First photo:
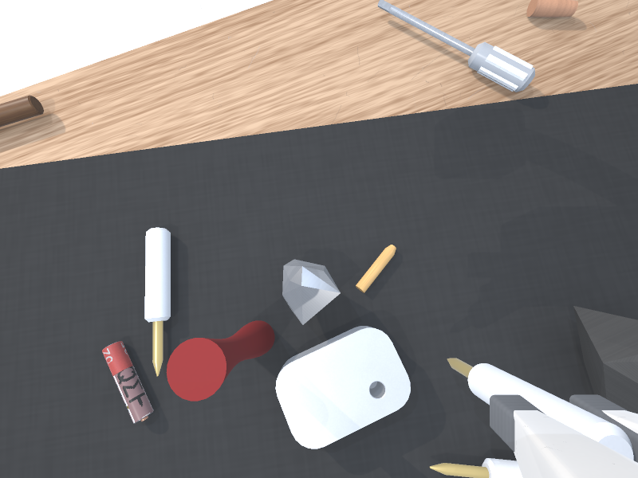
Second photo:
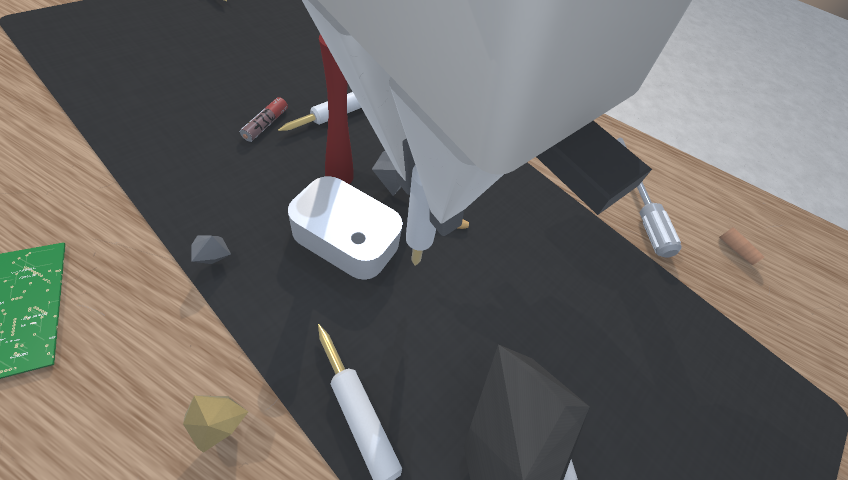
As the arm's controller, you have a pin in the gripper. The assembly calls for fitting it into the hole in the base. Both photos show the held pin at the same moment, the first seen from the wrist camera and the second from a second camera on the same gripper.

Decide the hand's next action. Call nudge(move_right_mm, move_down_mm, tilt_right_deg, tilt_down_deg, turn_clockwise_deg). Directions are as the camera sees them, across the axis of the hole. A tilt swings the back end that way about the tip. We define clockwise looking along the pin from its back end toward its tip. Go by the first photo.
nudge(-34.5, 15.7, -2, -7, 0)
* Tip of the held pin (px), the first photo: (447, 359)
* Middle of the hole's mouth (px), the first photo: (377, 390)
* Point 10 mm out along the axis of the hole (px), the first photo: (381, 395)
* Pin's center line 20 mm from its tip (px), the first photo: (468, 371)
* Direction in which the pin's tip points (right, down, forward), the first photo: [-0.04, 0.10, 0.99]
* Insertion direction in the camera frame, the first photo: [0.00, 0.21, 0.98]
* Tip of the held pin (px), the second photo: (415, 265)
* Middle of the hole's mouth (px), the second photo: (358, 238)
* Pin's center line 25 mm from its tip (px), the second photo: (418, 244)
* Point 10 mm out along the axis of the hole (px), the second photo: (358, 228)
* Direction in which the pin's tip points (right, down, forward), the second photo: [-0.10, 0.47, 0.88]
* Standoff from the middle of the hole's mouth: 6.2 mm
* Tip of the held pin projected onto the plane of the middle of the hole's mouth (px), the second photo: (413, 270)
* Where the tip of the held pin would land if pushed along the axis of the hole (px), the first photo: (442, 357)

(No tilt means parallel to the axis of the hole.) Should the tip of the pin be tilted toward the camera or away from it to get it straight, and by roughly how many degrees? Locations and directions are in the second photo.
Toward the camera, 6°
